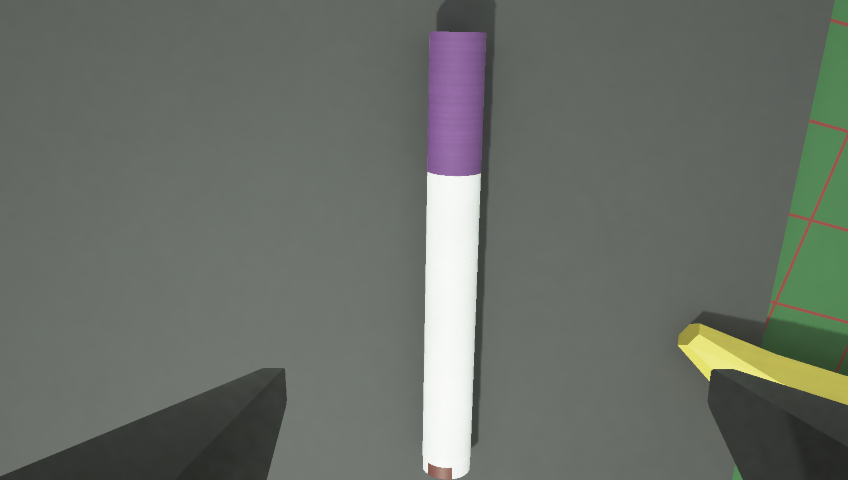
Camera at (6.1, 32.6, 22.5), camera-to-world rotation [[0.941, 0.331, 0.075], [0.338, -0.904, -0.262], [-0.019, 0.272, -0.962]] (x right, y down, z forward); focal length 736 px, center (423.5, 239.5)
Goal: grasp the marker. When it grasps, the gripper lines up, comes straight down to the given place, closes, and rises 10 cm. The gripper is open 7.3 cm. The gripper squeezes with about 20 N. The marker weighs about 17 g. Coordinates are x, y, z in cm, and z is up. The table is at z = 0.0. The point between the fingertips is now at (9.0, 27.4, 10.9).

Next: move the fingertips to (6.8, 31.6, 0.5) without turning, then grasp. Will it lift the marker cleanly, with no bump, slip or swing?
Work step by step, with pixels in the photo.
Open fingertips: (326, 76) and (576, 75)
Their height above the table: 0.5 cm
Way in: clear.
The fingers overlap it by 1.1 cm from their tips.
Width at the pads: 1.5 cm
Once gripped, the pads press on it head-on.
Weight: about 17 g
Center of mass: (451, 265), 5.7 cm horizontally from the middle of where it's gripped
The pads can hold that.
Answer: Yes.

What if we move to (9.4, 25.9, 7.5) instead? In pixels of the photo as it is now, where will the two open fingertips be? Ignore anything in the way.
(314, 377) and (641, 378)

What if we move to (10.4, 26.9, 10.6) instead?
(352, 423) and (758, 424)

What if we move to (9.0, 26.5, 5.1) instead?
(322, 307) and (611, 307)

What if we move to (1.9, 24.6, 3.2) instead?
(65, 262) and (327, 262)

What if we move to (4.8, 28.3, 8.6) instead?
(115, 224) and (486, 223)

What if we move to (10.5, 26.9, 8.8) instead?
(368, 378) and (727, 379)
